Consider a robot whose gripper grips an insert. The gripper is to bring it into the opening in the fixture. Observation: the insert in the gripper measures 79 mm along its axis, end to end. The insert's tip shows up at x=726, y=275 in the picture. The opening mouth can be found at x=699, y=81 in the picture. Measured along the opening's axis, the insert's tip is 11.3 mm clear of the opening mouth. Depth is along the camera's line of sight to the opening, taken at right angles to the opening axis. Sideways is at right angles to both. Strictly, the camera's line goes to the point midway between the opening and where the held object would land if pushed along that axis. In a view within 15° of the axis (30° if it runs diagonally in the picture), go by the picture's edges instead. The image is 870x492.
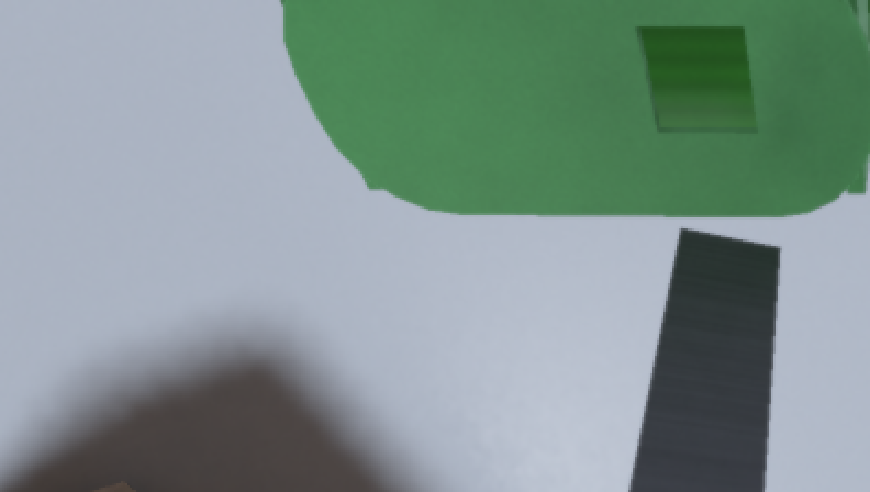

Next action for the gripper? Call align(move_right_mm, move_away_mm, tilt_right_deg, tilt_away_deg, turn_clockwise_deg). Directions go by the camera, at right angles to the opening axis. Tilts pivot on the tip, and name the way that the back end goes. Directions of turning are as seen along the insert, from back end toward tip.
align(-12.4, -22.0, -4, 2, -15)
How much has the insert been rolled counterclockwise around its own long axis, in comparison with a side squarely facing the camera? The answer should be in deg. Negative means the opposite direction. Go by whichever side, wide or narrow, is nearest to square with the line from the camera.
0
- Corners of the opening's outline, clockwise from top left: x=635, y=26, x=743, y=26, x=758, y=133, x=657, y=132
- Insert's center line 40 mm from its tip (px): x=703, y=450
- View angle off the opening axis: 27°
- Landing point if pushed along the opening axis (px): x=736, y=236
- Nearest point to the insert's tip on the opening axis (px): x=684, y=117
